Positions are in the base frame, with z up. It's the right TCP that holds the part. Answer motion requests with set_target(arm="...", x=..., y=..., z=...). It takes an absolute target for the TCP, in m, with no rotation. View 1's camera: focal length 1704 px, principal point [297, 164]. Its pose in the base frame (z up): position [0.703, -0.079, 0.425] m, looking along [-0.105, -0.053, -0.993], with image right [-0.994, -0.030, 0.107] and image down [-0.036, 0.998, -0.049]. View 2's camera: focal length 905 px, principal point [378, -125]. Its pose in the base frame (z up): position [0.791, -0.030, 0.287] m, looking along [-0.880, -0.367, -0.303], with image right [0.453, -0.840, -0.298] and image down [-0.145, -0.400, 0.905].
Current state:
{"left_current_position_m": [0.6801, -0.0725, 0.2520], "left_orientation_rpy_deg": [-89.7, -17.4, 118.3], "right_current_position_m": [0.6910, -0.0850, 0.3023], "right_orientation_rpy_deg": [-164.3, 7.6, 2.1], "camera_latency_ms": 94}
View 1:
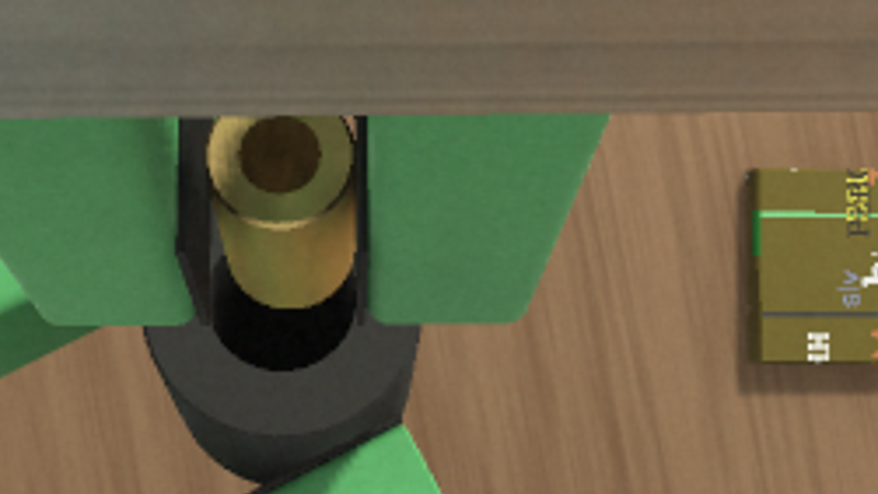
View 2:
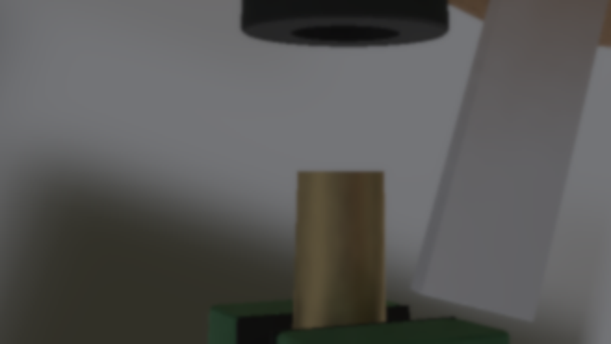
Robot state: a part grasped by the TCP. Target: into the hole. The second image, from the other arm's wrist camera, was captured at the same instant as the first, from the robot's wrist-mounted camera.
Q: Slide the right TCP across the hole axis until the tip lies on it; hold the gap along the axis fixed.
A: set_target(arm="right", x=0.6922, y=-0.0847, z=0.3022)
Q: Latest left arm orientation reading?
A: [-89.7, -17.4, 118.3]
